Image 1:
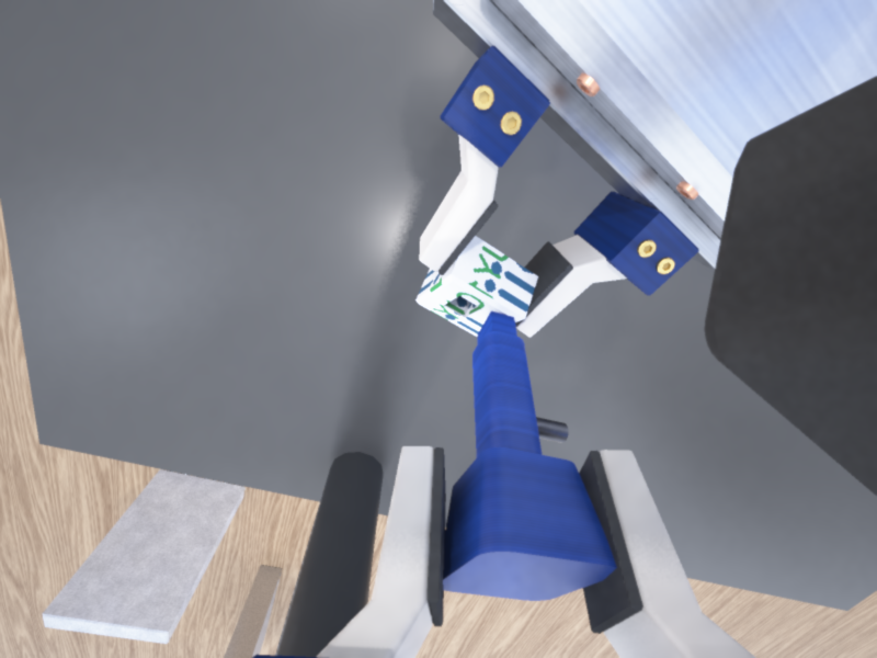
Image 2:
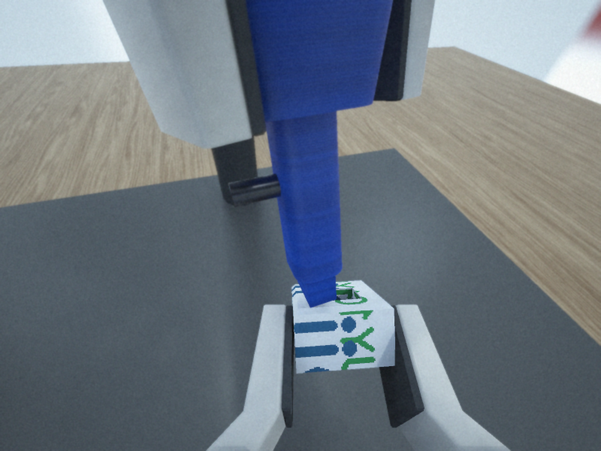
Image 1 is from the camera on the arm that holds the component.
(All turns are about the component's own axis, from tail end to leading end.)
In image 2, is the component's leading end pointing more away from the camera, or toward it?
away
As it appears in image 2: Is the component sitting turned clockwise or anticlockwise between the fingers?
clockwise
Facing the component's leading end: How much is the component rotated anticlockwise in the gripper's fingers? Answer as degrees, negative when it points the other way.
+20
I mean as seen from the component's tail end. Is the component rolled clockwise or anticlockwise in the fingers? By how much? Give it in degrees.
clockwise, 20°
